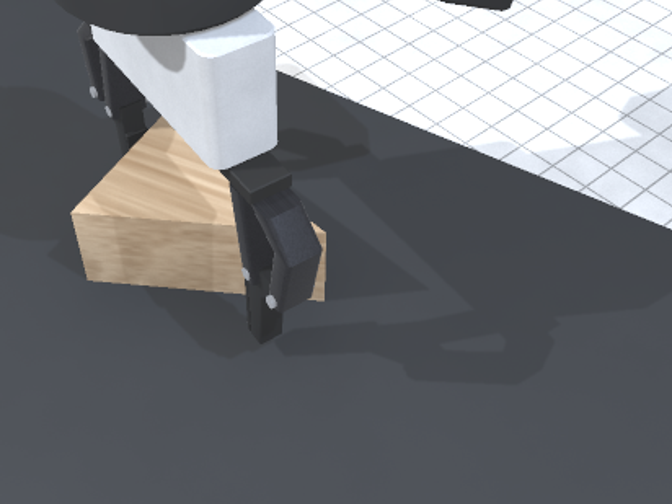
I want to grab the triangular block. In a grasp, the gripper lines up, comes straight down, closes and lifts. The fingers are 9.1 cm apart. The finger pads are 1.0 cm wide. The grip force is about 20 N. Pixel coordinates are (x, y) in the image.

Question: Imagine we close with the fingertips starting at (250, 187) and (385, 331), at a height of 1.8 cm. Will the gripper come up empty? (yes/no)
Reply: yes
